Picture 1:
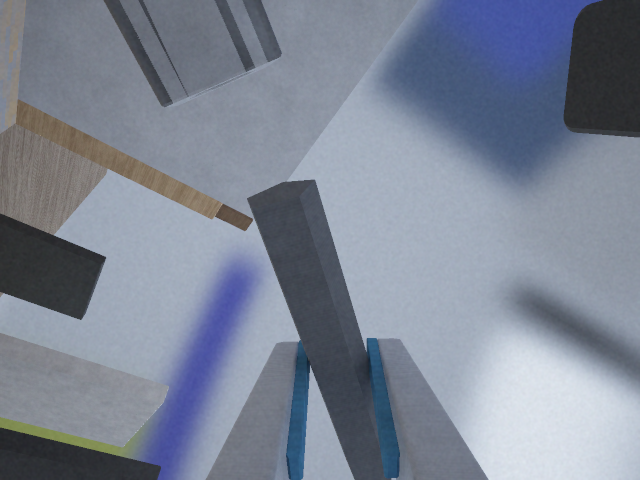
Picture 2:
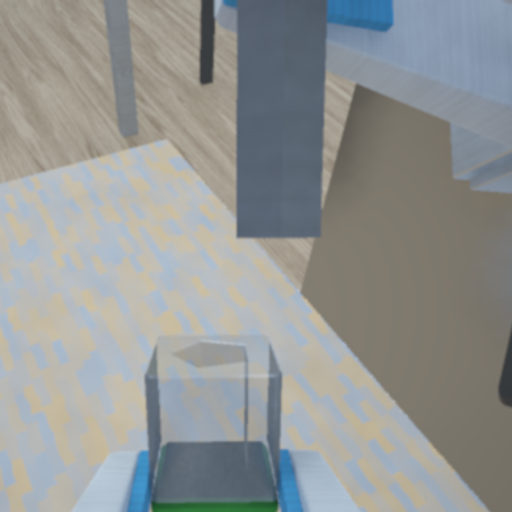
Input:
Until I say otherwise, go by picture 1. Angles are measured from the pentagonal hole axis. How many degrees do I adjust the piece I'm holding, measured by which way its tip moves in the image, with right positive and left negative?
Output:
-6°
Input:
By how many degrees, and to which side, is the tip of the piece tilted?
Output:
6° to the right
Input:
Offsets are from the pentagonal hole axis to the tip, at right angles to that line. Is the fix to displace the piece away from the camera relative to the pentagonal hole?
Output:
Yes
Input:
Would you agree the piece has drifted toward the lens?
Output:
Yes
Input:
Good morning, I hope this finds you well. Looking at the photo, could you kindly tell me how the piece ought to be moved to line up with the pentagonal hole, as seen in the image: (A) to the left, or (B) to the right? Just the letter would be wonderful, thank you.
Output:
A
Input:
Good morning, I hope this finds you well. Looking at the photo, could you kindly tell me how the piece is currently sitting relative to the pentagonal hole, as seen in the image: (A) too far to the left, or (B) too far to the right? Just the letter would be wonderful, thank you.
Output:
B
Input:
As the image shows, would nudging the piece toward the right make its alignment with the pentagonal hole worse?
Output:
Yes
